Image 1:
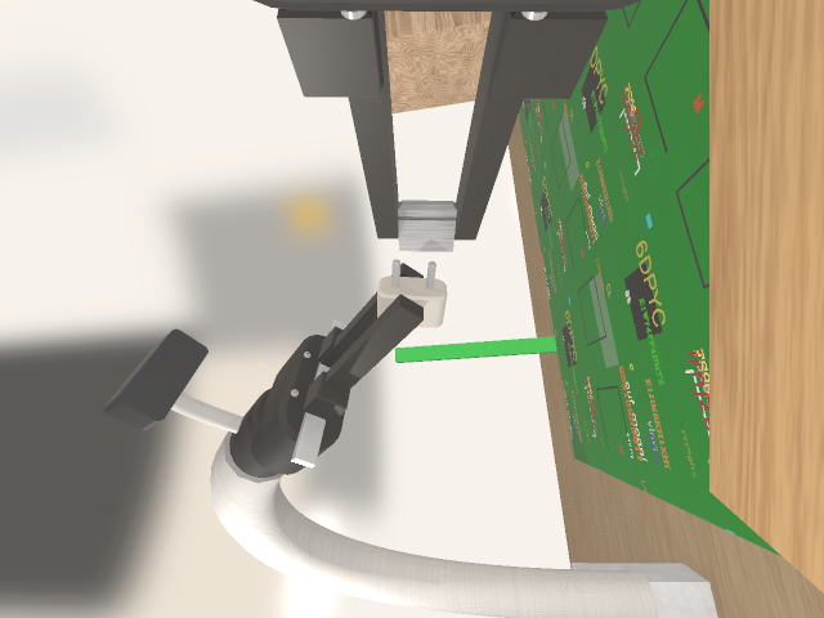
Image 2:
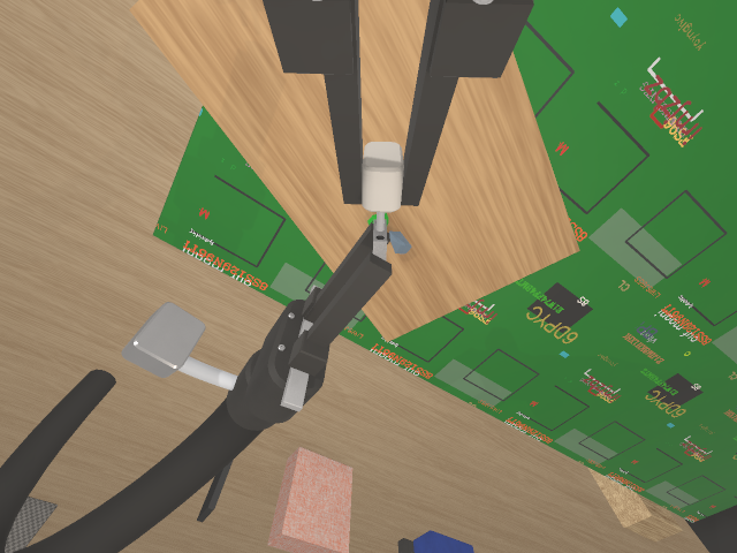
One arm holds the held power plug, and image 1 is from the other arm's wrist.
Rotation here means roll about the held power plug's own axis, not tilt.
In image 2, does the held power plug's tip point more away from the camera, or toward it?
Away
